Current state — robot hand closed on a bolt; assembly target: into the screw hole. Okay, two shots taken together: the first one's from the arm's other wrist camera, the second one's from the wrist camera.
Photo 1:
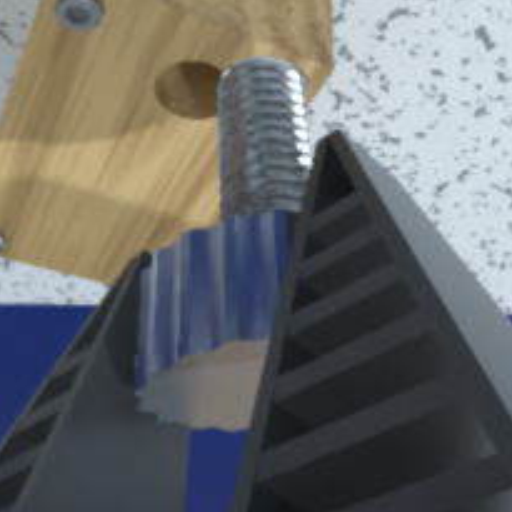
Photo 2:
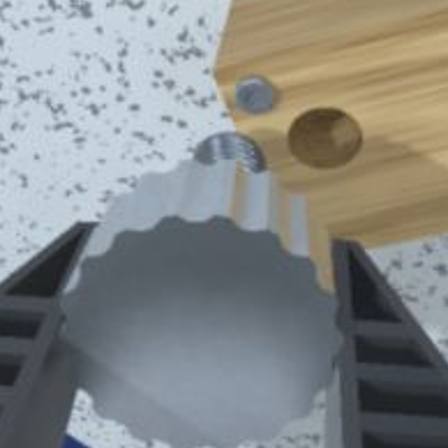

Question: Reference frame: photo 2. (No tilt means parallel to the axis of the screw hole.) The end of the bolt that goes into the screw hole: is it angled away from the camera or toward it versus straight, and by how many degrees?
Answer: Away from the camera, 11°
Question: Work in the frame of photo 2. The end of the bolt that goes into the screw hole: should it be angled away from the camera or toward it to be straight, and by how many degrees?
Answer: Toward the camera, 11°
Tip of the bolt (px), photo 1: [260, 81]
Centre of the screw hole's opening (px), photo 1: [194, 91]
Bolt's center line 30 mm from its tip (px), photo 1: [274, 295]
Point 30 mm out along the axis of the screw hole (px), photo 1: [163, 260]
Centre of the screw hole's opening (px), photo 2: [324, 139]
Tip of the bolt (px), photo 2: [229, 164]
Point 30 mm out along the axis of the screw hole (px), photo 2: [328, 273]
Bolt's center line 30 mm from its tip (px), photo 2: [210, 283]
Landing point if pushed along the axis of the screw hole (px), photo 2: [235, 132]
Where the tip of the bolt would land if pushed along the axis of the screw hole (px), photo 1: [263, 41]
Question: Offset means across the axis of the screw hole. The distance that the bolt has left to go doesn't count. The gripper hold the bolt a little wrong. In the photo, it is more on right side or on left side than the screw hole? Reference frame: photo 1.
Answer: Right side
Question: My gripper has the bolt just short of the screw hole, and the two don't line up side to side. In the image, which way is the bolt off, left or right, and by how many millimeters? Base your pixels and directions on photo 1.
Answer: Right, 9 mm
